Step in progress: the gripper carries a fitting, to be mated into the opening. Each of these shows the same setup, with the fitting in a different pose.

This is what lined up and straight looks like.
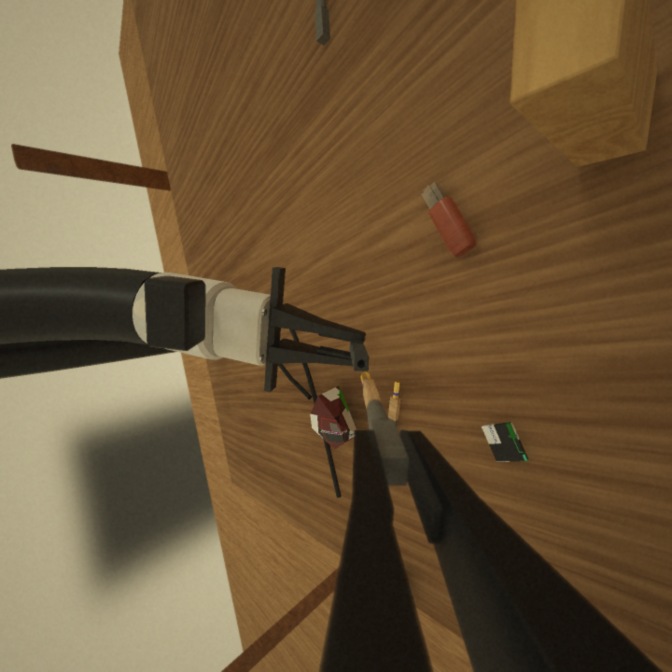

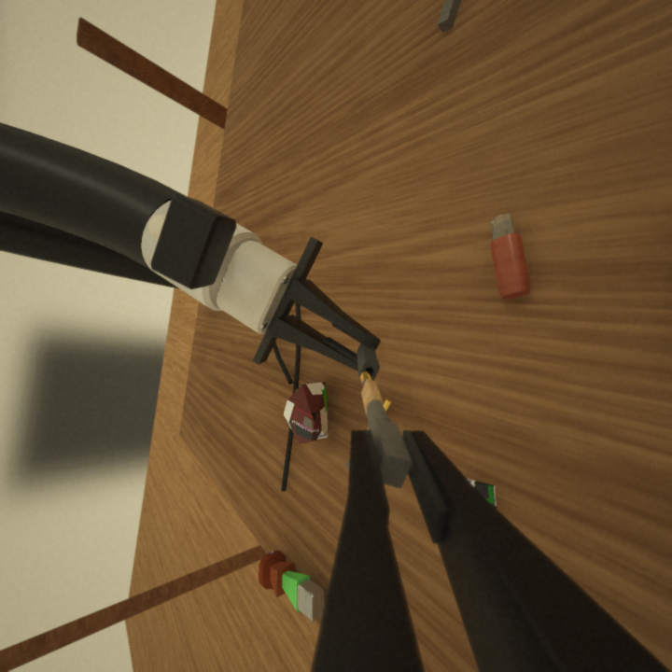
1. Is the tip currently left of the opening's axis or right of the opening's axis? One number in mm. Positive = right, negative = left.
-2.7

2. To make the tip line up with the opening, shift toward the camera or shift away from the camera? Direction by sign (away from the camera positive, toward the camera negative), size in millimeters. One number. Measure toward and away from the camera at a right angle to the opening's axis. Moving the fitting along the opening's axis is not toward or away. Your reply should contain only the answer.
-1.2

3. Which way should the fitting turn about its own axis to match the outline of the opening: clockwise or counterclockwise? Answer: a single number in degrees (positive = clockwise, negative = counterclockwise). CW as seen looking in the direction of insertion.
3
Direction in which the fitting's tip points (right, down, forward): [-0.01, -0.24, 0.97]
